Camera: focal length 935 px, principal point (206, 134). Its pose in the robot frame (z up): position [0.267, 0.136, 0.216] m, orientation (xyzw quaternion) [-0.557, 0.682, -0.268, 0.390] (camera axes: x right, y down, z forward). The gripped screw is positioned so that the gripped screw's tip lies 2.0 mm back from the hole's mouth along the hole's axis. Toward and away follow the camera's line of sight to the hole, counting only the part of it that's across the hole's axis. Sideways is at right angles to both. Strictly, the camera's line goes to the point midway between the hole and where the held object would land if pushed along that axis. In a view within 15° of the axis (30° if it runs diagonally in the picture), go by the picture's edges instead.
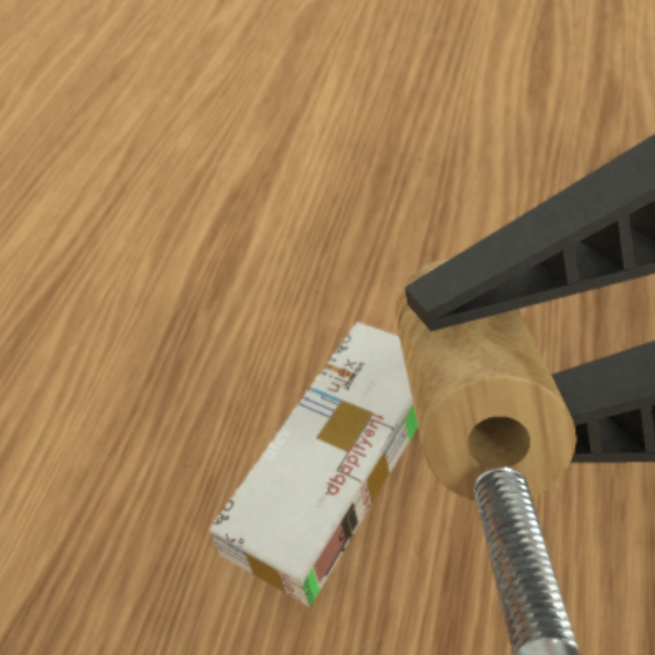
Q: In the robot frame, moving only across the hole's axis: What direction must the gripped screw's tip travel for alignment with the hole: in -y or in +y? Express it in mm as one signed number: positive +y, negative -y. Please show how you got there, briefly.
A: Move right ≈ 1.7 mm, along [-0.05, -0.99, 0.13]
Move away from the camera ≈ -5.6 mm, along [-0.33, -0.11, -0.94]
y: 1.7 × -0.99 + -5.6 × -0.11 = -1.1 mm
Answer: -1.1

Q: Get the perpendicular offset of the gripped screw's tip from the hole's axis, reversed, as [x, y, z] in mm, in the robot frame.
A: [1.8, -1.1, 5.5]

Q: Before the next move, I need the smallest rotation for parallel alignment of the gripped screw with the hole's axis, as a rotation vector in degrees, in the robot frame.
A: [1, 9, 1]

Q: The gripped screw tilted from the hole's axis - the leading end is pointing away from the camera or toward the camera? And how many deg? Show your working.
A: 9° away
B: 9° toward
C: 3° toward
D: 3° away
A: Leading end at (500, 485)
20 mm back along its center line: (532, 605)
If it were straight, that would be at (533, 587)
The difference has a component of 19.3 px away from the camera
At about 6.54 px/mm, that's 19.3 / 6.54 = 3.0 mm
Its tail end leans asin(3.0 / 20) = 9° that way, so its leading end points toward the camera
Answer: B

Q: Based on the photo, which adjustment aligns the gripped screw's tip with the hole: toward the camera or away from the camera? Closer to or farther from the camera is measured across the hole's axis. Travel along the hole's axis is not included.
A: Toward
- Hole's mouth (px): (498, 442)
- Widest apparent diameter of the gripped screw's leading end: 54 px
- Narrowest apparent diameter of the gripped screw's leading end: 38 px
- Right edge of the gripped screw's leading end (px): (526, 480)
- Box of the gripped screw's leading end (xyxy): [473, 465, 527, 504]
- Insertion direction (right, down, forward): [0.09, -0.29, 0.95]
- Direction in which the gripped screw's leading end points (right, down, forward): [0.08, -0.43, 0.90]
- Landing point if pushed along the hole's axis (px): (497, 476)
